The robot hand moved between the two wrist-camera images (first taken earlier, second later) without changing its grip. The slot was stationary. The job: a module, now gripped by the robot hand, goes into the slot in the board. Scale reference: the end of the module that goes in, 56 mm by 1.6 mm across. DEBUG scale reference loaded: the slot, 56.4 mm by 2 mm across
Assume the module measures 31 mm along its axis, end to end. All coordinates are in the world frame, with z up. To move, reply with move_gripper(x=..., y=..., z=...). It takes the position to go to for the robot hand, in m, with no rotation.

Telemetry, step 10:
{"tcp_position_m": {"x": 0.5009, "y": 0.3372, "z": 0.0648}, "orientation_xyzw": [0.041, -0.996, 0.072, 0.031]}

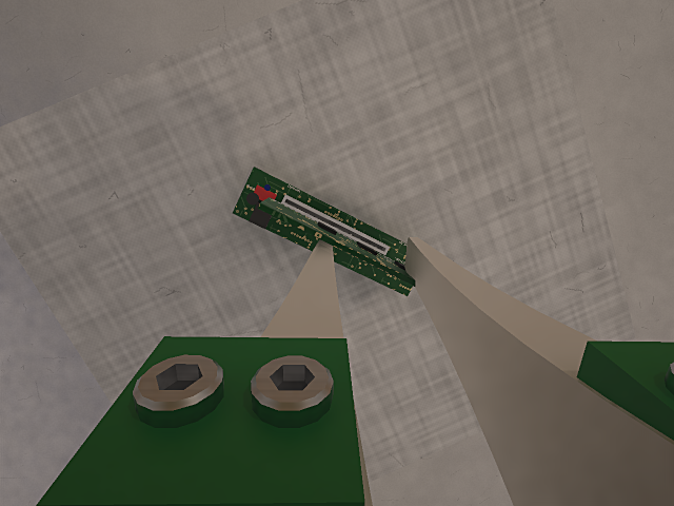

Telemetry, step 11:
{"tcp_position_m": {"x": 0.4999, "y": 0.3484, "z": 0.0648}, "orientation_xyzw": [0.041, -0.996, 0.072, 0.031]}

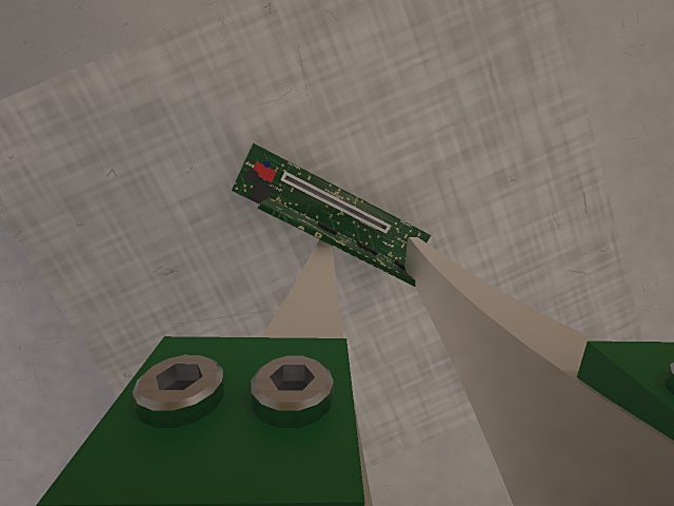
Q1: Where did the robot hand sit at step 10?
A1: {"x": 0.5009, "y": 0.3372, "z": 0.0648}
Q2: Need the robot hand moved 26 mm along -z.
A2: move_gripper(x=0.4999, y=0.3484, z=0.0388)
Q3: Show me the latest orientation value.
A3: [0.041, -0.996, 0.072, 0.031]
